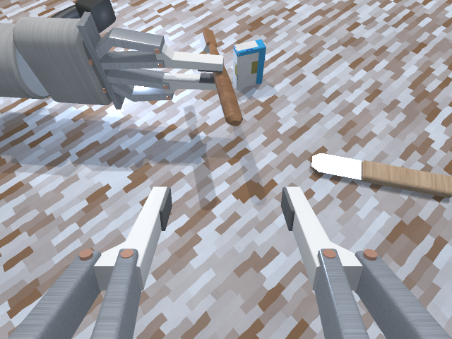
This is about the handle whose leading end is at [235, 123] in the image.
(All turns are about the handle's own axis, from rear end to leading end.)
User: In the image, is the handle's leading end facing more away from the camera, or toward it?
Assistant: Toward
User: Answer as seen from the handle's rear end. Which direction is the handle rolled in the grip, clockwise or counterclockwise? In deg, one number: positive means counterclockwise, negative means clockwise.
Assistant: 29.6
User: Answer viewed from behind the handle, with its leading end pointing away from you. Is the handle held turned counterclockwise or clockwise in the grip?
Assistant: Counterclockwise
